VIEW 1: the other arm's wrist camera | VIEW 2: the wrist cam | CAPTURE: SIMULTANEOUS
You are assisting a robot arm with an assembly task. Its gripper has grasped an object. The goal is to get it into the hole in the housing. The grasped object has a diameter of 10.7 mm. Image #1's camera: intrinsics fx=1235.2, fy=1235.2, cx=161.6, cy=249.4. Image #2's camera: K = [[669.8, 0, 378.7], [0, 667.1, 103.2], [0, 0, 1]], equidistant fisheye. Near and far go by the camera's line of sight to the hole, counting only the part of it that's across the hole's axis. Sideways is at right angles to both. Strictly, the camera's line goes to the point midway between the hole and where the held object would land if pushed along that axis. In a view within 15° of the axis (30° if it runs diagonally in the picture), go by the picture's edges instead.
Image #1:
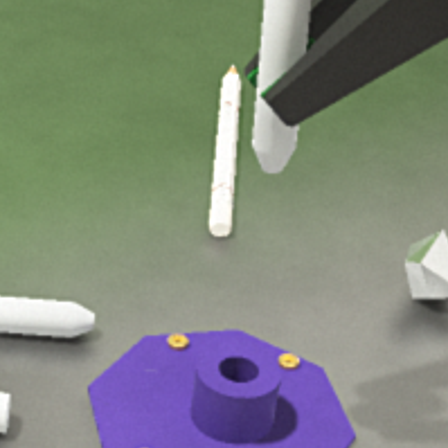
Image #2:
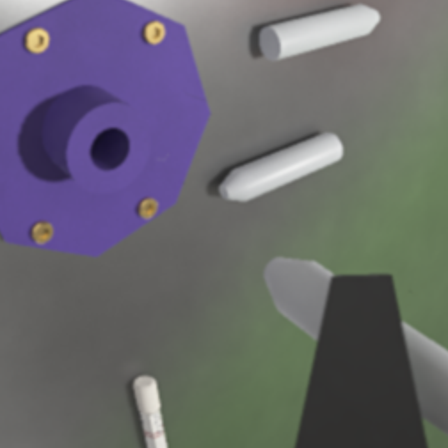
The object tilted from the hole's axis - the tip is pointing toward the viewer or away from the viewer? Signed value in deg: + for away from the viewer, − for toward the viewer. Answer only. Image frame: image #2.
-7
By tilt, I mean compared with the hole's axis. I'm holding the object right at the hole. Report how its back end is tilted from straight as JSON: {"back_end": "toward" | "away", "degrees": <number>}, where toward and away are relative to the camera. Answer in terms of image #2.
{"back_end": "away", "degrees": 7}
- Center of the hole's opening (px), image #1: (238, 369)
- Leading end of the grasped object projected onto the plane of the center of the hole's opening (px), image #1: (241, 369)
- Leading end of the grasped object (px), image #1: (271, 169)
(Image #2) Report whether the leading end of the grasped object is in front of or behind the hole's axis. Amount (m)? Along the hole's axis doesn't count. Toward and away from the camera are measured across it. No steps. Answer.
In front, 0.0005 m
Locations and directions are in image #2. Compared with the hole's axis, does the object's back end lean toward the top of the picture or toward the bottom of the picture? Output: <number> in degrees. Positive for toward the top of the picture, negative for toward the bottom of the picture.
-3
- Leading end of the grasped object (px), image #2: (273, 268)
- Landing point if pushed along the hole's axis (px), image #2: (107, 150)
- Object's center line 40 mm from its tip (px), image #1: (286, 11)
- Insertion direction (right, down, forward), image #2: [-0.74, -0.28, 0.61]
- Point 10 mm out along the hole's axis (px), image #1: (242, 341)
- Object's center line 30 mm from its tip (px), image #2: (404, 363)
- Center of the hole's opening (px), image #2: (110, 149)
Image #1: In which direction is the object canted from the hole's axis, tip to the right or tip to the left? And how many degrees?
Right, 3°
